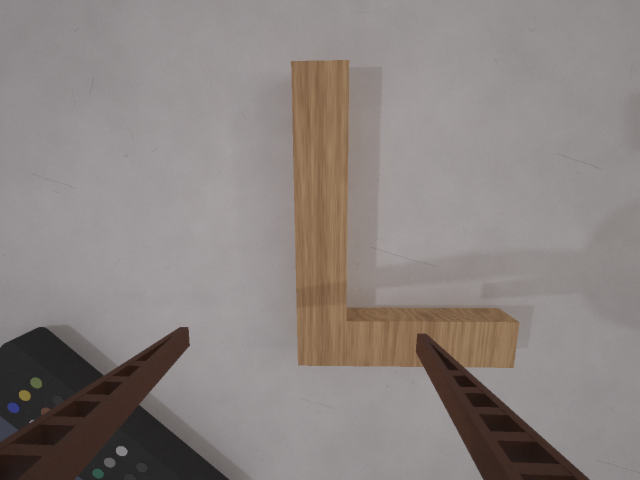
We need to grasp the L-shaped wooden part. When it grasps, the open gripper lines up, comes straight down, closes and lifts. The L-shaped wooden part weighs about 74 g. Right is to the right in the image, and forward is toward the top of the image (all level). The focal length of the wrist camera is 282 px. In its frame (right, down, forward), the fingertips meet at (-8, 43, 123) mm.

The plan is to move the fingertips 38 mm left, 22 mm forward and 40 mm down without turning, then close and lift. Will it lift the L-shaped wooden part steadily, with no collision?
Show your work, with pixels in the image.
Open fingertips: (153, 262) and (328, 266)
Their height above the table: 9 mm
Way in: a finger hits the L-shaped wooden part at (335, 278).
Answer: No

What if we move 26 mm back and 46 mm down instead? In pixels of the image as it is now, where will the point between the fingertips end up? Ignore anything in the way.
(308, 339)
